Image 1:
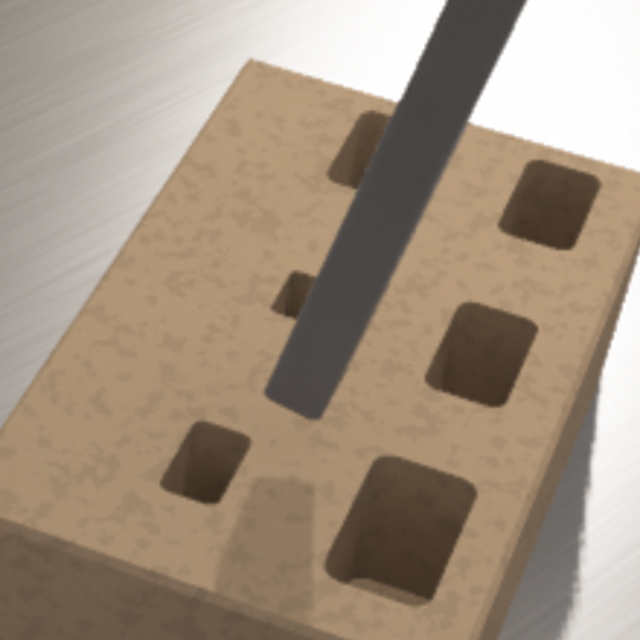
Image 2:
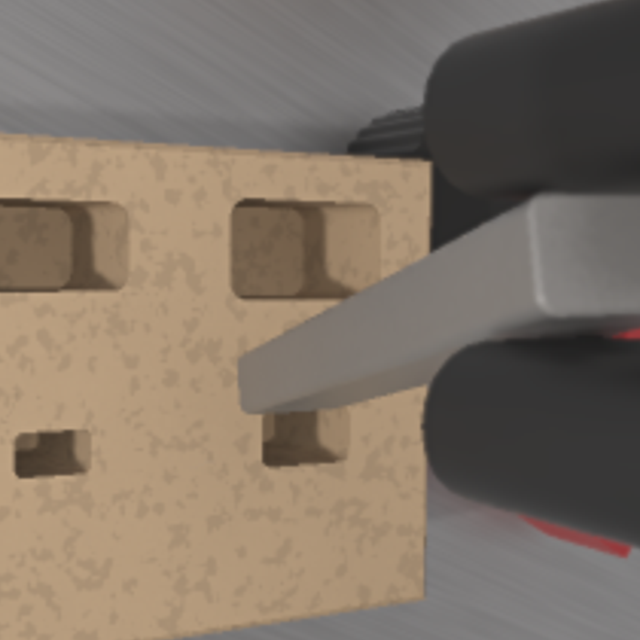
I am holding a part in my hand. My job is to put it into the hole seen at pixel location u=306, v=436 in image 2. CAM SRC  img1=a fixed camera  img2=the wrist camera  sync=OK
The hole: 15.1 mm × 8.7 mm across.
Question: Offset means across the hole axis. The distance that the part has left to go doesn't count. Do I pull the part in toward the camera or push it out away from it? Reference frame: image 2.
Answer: Push it out away from the camera, 10.6 mm.
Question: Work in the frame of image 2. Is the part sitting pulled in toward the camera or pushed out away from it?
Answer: Pulled in toward the camera, 10.6 mm.
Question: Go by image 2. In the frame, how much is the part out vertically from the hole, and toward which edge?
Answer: 7.1 mm, toward the top edge
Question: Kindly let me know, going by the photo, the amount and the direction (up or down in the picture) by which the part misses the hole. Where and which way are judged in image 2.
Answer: Up, 7.1 mm
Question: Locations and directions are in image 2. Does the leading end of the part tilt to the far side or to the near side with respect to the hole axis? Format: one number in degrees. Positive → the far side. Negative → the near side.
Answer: 15
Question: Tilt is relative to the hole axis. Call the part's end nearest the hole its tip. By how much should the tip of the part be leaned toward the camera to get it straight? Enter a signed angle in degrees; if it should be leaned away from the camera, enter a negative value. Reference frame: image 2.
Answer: 15°
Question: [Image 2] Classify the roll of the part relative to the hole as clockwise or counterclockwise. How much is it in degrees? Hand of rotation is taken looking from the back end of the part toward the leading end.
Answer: 1° counterclockwise
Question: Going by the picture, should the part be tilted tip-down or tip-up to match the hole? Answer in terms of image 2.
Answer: tip-up
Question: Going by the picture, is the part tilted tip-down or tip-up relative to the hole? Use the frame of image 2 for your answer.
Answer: tip-down
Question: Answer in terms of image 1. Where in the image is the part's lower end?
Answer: [303, 386]
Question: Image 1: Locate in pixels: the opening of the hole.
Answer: [206, 462]
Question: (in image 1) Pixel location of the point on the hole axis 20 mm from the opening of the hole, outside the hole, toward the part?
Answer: [221, 352]
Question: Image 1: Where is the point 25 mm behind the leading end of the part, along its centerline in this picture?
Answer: [377, 232]
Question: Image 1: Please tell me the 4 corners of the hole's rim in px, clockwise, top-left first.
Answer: [196, 417], [255, 437], [216, 508], [155, 487]
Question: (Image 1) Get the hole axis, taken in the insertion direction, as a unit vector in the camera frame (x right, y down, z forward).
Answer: [-0.05, 0.68, 0.73]
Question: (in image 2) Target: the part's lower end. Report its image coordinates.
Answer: [289, 381]
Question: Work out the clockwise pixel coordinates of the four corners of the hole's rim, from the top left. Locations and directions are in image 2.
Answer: [261, 409], [350, 404], [349, 461], [261, 468]
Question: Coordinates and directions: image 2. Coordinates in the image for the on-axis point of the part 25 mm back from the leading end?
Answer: [342, 361]
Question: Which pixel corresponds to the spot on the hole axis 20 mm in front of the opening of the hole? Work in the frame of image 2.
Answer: [377, 454]
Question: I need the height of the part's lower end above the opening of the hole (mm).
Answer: 10.8
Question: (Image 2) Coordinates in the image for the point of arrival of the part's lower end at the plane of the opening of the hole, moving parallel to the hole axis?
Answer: [255, 375]
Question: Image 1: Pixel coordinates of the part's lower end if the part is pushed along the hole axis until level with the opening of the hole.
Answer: [292, 444]
